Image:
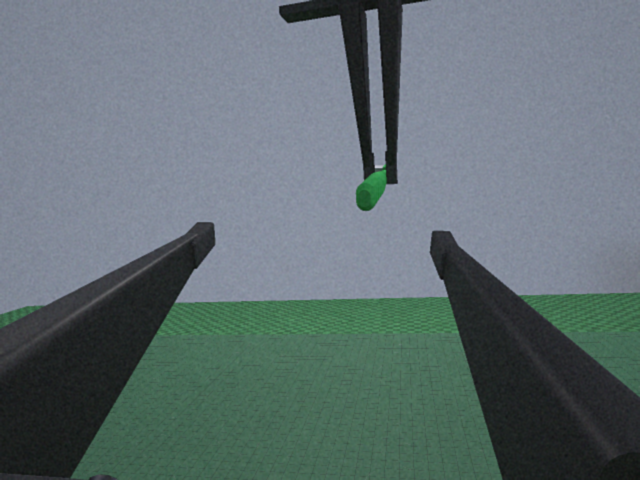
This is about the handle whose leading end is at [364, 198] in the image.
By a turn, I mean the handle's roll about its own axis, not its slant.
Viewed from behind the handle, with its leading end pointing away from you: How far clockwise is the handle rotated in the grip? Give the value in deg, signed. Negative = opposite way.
-2
